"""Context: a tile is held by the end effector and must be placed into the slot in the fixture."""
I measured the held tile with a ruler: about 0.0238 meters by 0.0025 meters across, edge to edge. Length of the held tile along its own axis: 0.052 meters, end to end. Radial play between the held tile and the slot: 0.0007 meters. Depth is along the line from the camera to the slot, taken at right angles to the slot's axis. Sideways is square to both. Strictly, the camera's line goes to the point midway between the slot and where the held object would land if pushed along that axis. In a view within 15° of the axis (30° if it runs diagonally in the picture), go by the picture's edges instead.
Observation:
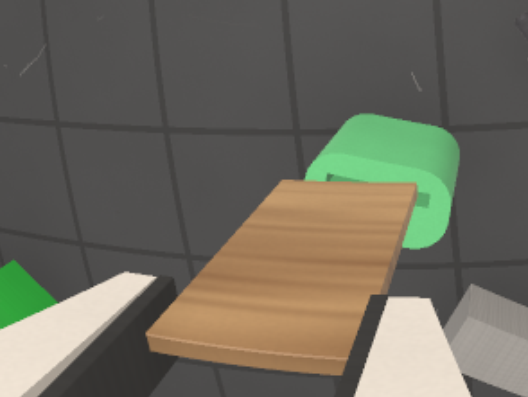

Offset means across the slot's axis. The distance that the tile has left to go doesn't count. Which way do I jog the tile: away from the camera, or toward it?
away
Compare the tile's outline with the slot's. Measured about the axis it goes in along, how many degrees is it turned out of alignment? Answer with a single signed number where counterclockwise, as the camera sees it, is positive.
+12 degrees
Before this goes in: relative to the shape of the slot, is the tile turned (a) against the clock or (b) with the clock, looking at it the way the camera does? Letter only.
a
